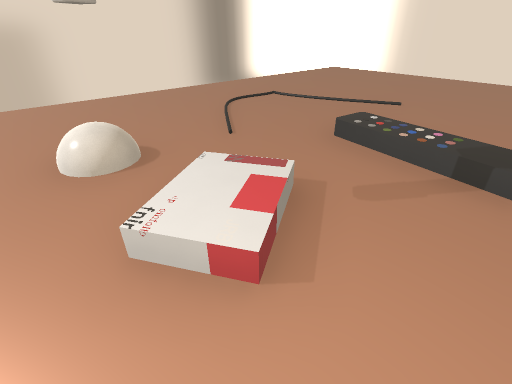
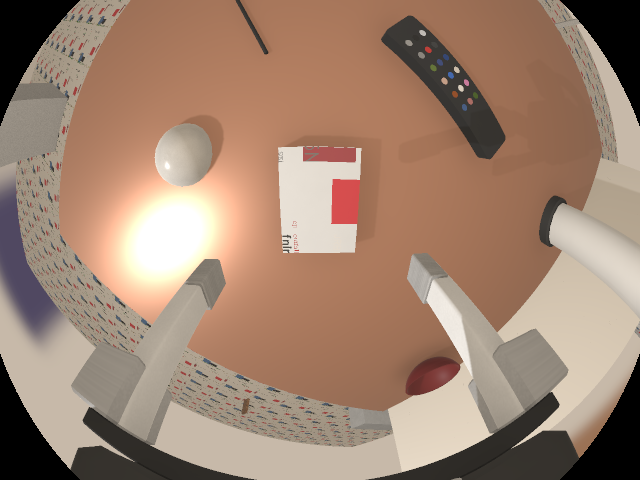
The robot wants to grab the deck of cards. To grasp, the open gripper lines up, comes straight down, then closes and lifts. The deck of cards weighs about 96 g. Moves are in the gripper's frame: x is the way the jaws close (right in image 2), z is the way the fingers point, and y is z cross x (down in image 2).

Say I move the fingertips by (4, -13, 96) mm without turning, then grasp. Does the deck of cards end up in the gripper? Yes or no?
Yes

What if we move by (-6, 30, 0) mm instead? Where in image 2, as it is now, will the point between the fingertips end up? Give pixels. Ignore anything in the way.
(306, 317)

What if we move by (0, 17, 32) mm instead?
(316, 267)
